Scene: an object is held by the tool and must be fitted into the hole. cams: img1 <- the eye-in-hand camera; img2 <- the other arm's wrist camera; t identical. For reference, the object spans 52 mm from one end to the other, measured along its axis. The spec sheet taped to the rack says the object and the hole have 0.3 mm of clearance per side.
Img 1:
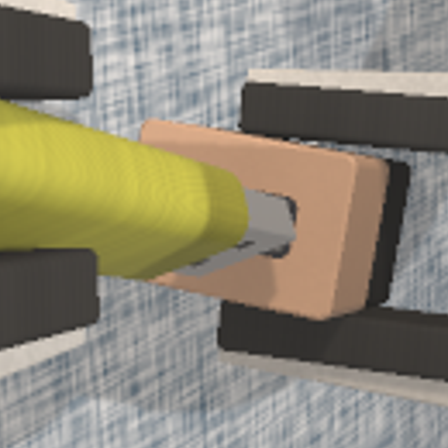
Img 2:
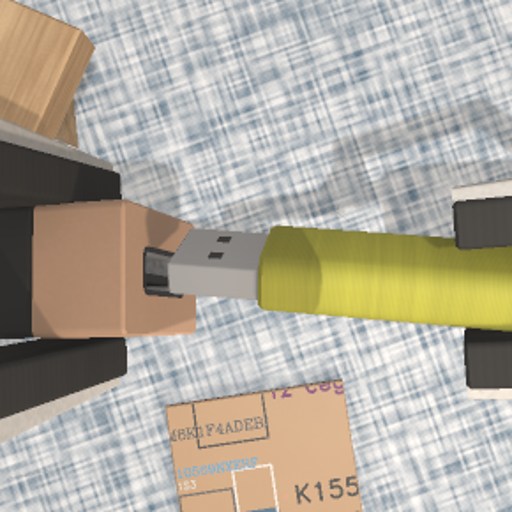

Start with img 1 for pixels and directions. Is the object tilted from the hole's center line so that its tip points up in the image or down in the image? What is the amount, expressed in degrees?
8° down

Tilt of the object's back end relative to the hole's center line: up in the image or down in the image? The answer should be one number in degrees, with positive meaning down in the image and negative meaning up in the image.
-8

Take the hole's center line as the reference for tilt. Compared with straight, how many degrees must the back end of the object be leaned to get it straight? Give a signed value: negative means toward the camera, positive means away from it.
-6°

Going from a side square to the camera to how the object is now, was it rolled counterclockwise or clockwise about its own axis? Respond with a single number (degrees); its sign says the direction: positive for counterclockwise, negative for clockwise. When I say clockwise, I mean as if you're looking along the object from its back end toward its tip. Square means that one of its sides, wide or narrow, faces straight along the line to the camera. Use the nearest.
31

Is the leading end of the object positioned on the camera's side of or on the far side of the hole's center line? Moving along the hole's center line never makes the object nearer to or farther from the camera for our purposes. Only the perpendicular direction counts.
camera's side

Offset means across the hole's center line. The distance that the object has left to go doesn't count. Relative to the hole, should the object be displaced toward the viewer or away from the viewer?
Away from the viewer

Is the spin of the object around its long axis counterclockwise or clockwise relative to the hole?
counterclockwise

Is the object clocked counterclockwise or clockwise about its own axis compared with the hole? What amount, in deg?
30° counterclockwise

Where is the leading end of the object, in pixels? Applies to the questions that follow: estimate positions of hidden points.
[242, 238]

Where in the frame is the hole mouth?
[232, 217]

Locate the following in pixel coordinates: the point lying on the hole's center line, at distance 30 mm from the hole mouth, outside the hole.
[99, 220]

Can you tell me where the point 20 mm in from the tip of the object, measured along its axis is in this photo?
[138, 215]

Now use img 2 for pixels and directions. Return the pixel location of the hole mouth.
[164, 273]

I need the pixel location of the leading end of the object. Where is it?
[179, 259]

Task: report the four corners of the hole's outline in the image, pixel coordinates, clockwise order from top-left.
[145, 251], [181, 259], [181, 293], [145, 289]

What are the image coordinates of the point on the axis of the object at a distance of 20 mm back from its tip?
[324, 270]

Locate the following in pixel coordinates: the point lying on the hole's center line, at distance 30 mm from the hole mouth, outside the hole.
[375, 265]

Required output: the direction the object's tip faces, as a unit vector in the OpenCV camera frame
[-0.99, -0.08, 0.12]

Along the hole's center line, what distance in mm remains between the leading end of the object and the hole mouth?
3.5 mm

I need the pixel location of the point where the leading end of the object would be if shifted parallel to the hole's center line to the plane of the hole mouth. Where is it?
[156, 260]

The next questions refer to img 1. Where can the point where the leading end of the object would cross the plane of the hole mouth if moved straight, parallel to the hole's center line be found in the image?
[254, 237]
